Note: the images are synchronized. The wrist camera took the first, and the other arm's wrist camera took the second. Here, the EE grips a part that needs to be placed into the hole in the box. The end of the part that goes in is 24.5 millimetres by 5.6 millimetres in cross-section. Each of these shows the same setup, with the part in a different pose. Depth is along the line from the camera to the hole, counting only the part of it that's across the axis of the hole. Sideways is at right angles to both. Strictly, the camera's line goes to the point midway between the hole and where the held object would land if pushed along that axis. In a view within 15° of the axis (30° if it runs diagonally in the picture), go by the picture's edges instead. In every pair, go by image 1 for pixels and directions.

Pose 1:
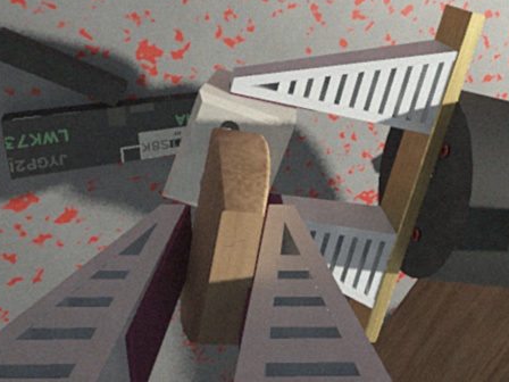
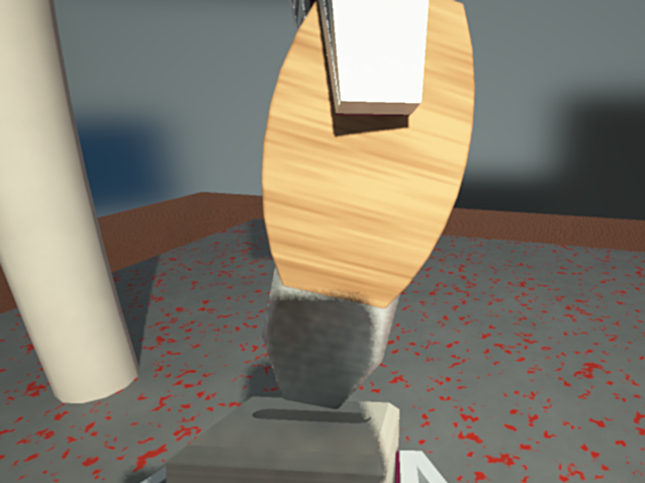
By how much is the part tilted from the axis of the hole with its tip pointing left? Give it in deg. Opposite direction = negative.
6.9
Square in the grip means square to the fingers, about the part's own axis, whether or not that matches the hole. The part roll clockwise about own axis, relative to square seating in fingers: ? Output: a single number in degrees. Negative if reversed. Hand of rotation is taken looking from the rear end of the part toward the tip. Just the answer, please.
9.6
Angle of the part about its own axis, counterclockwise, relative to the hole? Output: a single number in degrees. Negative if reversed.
9.2
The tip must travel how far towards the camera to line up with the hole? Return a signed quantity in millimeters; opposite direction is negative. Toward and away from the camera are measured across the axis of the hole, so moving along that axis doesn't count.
0.2
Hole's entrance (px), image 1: x=219, y=156

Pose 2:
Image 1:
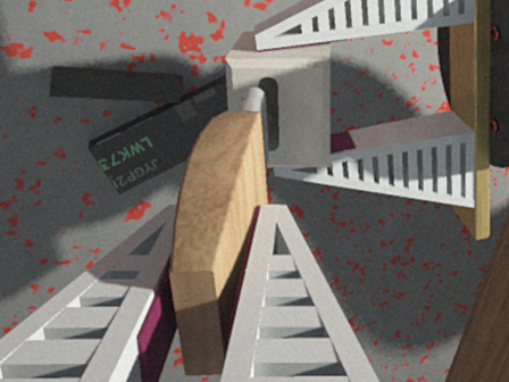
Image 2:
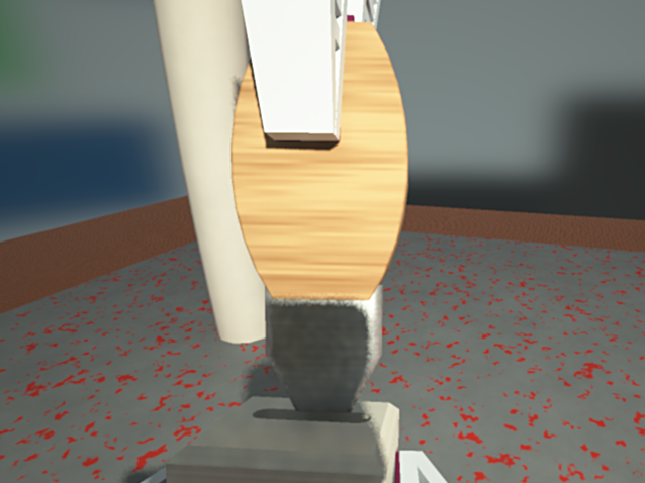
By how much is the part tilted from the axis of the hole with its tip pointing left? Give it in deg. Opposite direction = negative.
0.3
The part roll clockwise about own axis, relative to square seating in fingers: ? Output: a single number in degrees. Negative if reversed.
-2.8
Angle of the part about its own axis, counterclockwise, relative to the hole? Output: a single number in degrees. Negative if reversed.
2.0
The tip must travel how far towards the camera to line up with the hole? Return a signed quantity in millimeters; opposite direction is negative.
-1.4
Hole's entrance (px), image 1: x=269, y=114

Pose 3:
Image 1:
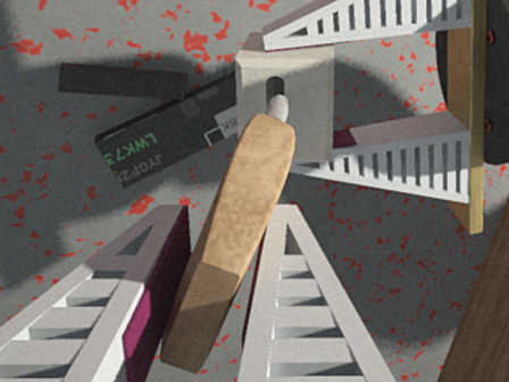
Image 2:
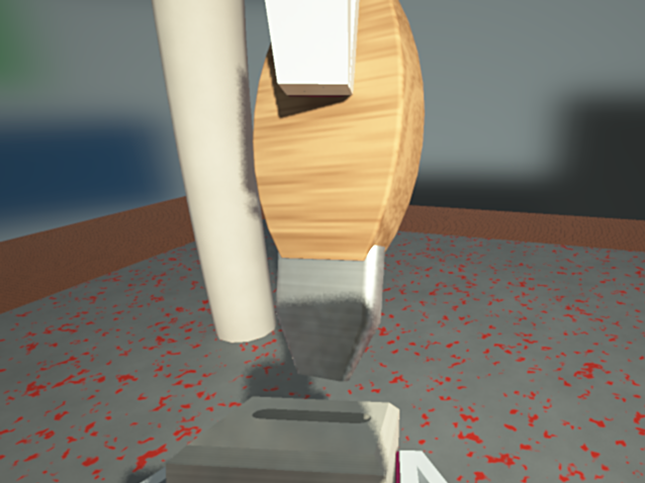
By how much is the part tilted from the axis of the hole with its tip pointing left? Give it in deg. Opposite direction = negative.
-2.9
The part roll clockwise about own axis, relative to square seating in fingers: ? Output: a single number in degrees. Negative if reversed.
21.6
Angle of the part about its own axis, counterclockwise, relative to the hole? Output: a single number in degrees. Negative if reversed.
-21.5
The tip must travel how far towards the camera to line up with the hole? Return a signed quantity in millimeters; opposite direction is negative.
-2.4
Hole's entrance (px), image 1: x=275, y=111
